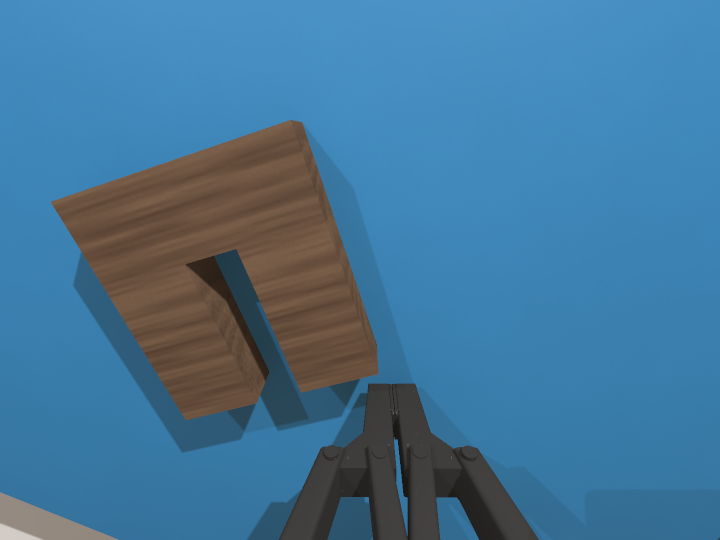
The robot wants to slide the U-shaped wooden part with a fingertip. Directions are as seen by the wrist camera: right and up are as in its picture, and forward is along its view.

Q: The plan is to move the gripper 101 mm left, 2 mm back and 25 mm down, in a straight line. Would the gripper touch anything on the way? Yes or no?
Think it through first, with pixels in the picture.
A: Path of the gripper's tip: [391, 395] to [143, 459]
Height above the table: 4 mm to 17 mm
Nothing is in the way.
Answer: No
